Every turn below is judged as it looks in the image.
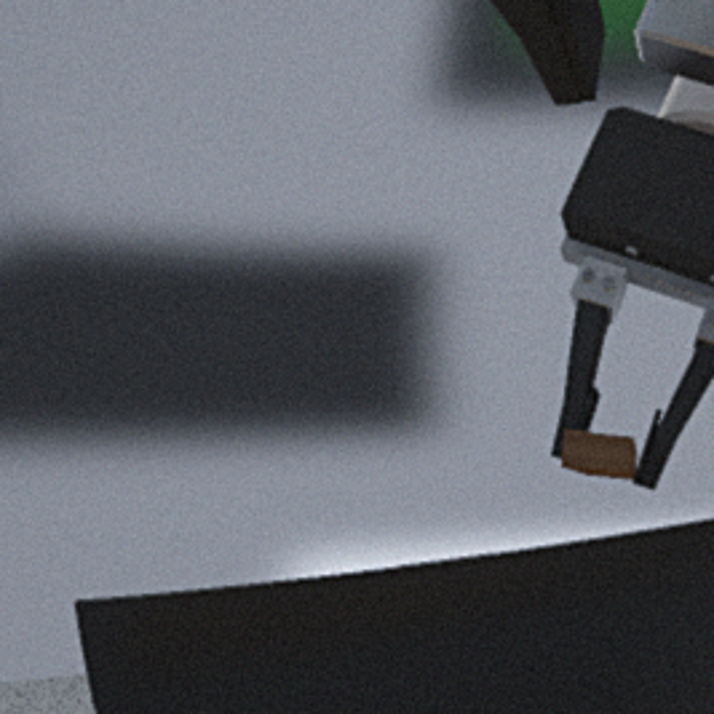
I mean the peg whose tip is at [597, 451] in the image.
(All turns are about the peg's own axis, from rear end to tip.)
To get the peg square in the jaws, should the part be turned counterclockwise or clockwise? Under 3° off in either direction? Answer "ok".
Clockwise
